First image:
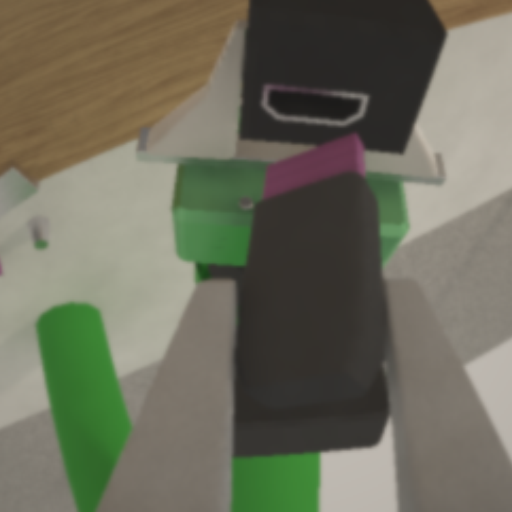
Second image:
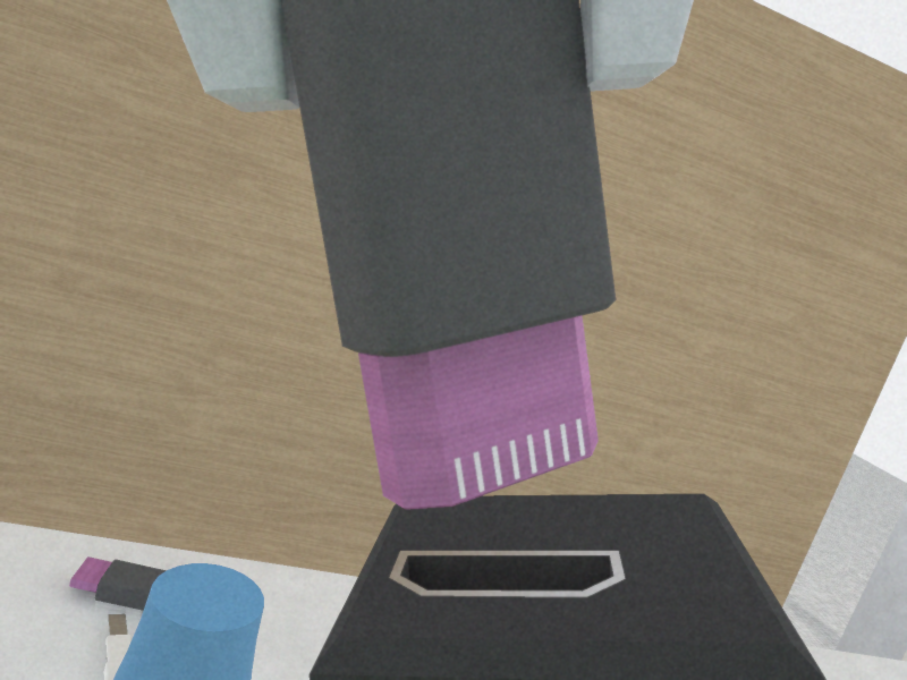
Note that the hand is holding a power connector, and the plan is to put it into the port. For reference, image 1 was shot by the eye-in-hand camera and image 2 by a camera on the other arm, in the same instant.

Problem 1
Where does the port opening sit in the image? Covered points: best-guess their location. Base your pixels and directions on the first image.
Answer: (314, 106)

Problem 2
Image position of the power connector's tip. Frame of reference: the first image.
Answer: (317, 160)

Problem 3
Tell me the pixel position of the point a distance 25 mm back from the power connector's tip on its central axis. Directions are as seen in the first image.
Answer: (313, 247)

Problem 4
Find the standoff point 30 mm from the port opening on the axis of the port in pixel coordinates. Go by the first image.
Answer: (324, 200)

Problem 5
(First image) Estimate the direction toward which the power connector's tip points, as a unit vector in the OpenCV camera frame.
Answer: [0.10, -0.76, 0.64]

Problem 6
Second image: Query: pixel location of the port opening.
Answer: (505, 572)

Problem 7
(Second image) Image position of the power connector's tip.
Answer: (504, 472)

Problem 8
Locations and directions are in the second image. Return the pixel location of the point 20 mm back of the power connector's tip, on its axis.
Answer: (472, 259)

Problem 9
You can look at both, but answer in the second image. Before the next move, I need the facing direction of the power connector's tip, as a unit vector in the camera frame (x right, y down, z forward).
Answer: [0.15, 0.98, 0.14]

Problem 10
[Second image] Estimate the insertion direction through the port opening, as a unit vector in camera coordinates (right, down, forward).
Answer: [0.06, 0.98, 0.17]

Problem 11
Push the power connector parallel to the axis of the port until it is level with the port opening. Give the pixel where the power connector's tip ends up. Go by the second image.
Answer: (510, 599)

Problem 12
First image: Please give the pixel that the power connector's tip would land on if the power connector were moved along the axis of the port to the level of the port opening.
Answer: (313, 123)

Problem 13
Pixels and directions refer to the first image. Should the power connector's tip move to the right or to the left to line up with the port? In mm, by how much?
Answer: 0.6 mm right

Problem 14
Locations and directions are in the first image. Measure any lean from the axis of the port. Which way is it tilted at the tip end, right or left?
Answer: right

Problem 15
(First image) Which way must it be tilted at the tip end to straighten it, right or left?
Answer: left

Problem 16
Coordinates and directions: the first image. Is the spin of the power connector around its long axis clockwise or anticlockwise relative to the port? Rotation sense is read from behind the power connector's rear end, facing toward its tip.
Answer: anticlockwise

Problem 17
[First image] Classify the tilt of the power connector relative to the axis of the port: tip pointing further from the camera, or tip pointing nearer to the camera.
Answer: further

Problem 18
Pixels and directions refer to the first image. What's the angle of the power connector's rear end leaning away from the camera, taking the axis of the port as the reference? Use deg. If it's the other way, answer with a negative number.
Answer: -2.3

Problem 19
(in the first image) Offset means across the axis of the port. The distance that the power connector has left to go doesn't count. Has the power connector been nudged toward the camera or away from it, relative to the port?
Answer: Away from it

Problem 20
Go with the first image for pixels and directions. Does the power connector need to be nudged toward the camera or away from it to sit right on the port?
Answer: Toward it
